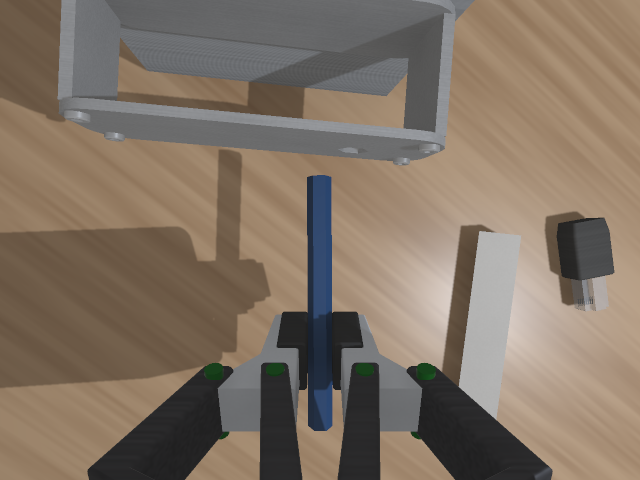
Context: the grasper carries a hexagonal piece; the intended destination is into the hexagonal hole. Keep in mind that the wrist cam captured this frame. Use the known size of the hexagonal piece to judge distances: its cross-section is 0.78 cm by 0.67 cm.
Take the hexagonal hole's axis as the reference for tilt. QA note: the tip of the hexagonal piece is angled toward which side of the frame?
Left
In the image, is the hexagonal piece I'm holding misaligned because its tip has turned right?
No
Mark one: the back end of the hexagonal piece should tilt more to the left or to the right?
left
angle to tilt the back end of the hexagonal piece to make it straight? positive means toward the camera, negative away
-2°
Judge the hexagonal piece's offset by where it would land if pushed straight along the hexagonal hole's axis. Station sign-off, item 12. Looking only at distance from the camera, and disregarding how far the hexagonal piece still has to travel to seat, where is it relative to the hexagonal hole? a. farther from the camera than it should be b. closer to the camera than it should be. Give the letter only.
a
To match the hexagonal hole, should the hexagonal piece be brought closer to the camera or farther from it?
Closer
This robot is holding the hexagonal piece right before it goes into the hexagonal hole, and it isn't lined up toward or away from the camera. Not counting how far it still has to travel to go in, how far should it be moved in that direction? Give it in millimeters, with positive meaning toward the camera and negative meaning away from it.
+10 mm
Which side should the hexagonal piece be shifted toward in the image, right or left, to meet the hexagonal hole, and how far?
Right, 10 mm
